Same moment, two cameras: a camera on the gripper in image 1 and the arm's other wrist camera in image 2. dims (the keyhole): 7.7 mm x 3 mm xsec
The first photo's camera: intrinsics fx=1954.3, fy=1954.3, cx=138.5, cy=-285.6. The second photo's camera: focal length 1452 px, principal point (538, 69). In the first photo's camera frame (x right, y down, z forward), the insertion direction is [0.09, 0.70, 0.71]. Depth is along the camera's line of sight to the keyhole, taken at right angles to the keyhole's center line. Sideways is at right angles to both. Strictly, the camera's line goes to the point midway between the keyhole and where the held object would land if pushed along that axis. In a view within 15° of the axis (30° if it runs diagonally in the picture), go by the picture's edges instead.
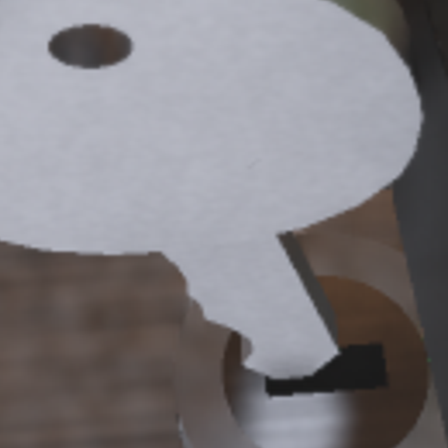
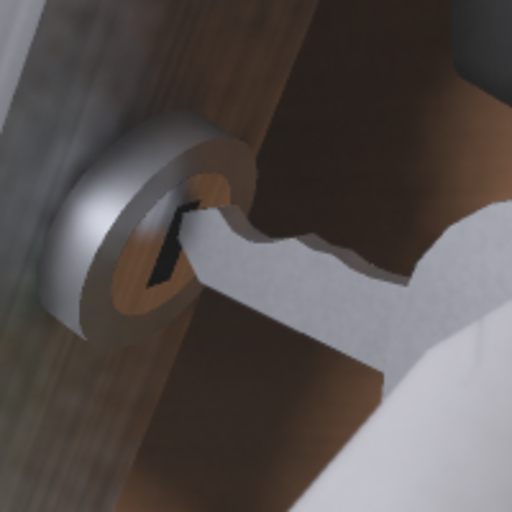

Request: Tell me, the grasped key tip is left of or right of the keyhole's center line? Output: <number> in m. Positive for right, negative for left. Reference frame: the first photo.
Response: -0.002

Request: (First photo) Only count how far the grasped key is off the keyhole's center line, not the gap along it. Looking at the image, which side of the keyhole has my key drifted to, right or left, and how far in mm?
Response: Left, 2 mm

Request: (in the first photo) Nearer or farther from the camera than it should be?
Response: farther

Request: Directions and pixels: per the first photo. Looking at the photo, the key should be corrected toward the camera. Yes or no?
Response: Yes

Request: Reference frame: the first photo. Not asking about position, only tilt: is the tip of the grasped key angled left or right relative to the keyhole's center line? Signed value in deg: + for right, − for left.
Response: +10.9

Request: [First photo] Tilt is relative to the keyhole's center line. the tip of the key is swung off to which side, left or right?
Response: right
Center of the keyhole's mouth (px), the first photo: (325, 370)
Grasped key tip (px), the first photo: (292, 358)
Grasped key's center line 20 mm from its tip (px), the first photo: (213, 224)
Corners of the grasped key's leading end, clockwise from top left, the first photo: (274, 342), (307, 338), (309, 375), (276, 379)
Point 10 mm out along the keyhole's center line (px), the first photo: (321, 293)
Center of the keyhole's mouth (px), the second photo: (172, 243)
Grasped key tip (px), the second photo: (191, 223)
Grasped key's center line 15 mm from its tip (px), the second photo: (340, 294)
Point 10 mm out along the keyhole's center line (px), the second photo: (268, 310)
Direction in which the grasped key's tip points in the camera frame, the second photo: [-0.85, -0.31, 0.43]
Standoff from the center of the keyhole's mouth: 0.000 m
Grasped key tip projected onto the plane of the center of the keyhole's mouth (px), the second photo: (187, 220)
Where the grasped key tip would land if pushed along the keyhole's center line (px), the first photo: (292, 362)

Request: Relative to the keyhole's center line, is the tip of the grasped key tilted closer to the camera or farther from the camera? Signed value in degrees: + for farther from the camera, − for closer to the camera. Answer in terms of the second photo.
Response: +9.1
